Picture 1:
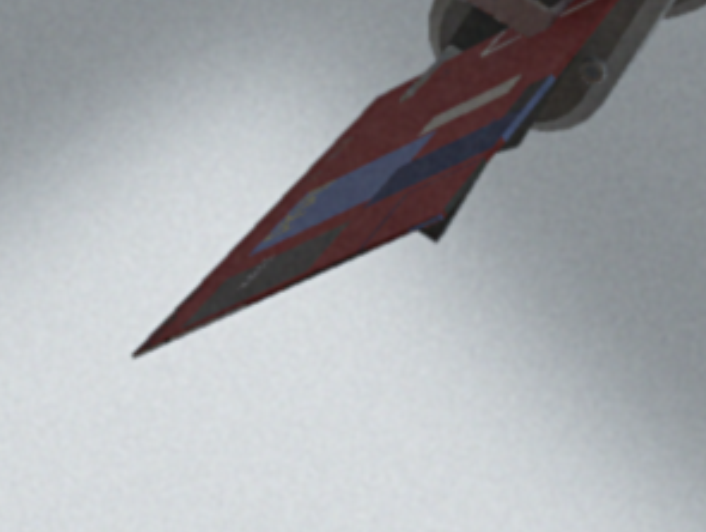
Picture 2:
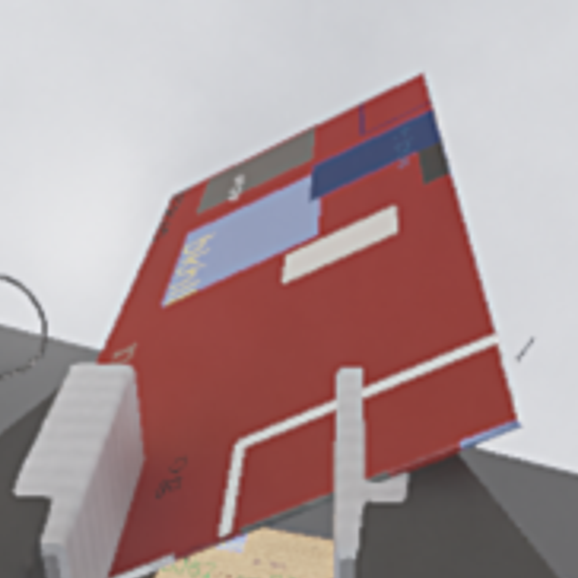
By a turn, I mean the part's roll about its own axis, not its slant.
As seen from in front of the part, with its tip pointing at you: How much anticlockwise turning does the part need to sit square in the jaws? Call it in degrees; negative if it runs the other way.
+28.4

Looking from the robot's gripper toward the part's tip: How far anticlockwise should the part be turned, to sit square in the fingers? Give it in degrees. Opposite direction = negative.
-28.4
